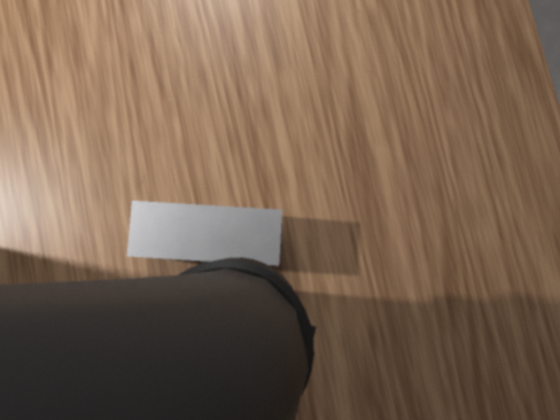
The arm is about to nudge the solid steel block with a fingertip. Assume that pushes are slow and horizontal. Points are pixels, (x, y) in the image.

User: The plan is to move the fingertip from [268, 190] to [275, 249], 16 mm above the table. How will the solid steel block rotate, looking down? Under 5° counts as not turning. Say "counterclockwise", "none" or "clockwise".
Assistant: clockwise
